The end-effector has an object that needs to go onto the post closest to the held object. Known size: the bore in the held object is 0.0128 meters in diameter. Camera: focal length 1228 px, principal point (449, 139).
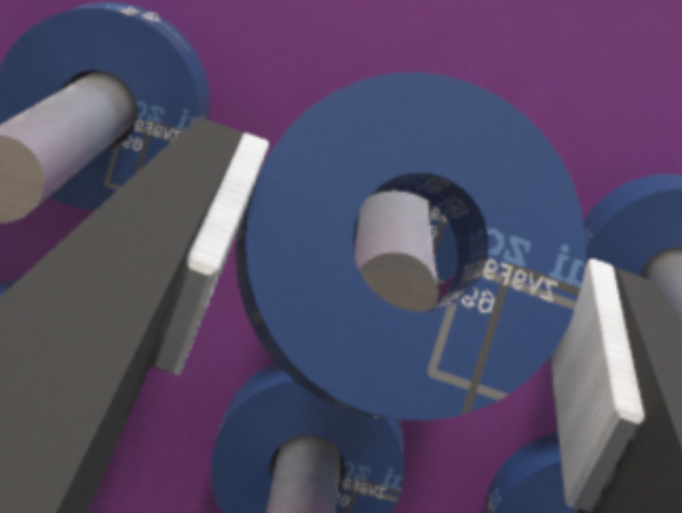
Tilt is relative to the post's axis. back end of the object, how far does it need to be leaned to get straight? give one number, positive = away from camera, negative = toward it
+22°

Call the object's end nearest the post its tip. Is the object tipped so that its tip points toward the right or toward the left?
Its tip points toward the left.

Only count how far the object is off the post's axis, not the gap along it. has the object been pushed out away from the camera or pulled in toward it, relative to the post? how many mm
pulled in toward the camera, 11.7 mm

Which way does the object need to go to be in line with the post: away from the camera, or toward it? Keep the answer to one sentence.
It needs to go away from the camera.
